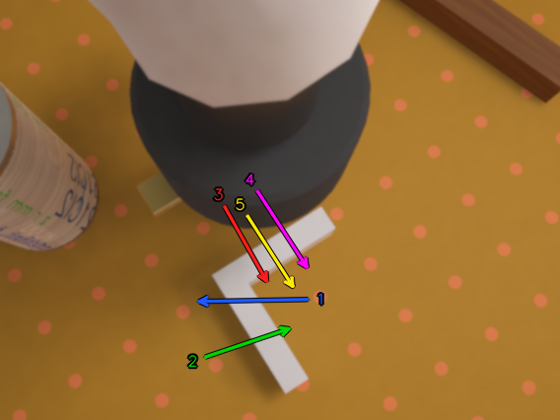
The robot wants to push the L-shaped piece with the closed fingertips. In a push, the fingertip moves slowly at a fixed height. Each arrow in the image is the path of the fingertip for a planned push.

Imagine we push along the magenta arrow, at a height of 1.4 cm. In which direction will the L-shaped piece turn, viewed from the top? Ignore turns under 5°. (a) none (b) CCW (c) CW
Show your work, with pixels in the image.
The push goes from (257, 191) to (306, 266).
In the image, it goes mostly down.
The center of mass is at (270, 291).
The push's line passes right of the center of mass.
Pushing down, right of the center of mass, turns it clockwise.
Answer: c
